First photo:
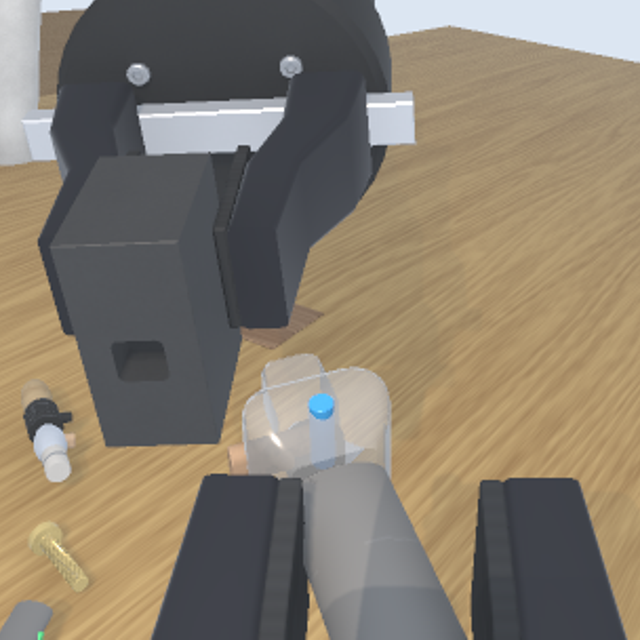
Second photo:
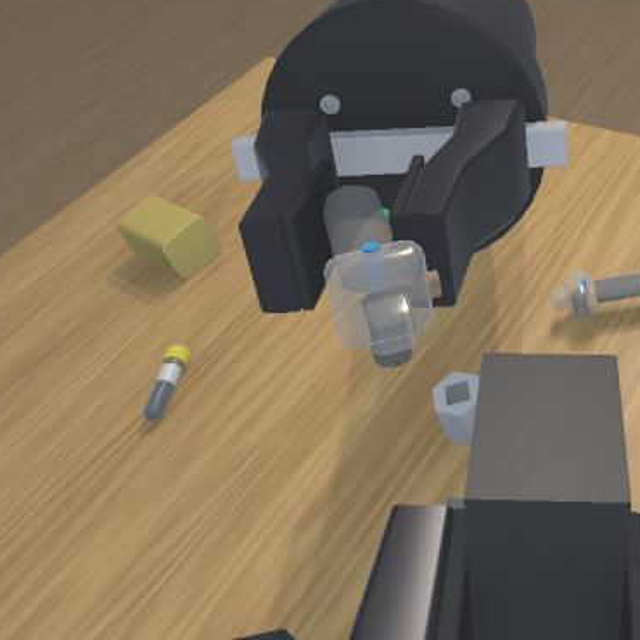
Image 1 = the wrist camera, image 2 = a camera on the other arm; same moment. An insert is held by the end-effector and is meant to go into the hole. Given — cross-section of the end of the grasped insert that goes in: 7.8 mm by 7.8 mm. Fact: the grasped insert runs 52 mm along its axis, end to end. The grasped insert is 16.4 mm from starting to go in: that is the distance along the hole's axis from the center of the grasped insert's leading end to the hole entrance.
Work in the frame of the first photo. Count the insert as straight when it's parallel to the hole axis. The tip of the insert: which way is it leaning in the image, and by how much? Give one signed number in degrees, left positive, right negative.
20°

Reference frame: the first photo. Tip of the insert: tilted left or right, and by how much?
Left by 20°

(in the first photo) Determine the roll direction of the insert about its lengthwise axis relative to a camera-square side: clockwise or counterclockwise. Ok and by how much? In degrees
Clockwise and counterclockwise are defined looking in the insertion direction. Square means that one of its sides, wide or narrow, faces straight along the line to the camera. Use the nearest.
clockwise, 14°

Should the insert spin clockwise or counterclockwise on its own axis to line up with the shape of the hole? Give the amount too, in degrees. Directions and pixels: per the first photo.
counterclockwise, 4°

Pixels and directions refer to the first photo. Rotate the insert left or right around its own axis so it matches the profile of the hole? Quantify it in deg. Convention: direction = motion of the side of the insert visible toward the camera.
left, 4°

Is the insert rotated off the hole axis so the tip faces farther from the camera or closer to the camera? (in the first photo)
farther

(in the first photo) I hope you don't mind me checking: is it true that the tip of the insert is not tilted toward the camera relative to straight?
Yes

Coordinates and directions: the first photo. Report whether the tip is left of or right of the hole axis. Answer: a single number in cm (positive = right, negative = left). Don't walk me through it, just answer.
+2.1

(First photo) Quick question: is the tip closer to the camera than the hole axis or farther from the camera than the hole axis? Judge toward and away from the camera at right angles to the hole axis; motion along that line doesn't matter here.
closer

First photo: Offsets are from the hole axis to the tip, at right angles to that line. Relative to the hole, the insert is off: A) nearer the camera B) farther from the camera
A

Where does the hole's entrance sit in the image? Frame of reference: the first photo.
(140, 361)

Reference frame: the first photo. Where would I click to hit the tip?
(287, 374)

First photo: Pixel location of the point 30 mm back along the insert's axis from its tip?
(362, 553)

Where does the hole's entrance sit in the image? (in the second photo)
(549, 465)

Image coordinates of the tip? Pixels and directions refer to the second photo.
(395, 338)

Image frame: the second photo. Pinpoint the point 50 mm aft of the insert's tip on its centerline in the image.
(351, 206)

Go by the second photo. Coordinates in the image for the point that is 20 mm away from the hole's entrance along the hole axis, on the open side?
(550, 379)

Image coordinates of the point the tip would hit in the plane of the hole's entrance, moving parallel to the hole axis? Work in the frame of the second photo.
(375, 407)

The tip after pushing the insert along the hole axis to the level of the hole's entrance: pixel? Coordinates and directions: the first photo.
(299, 297)
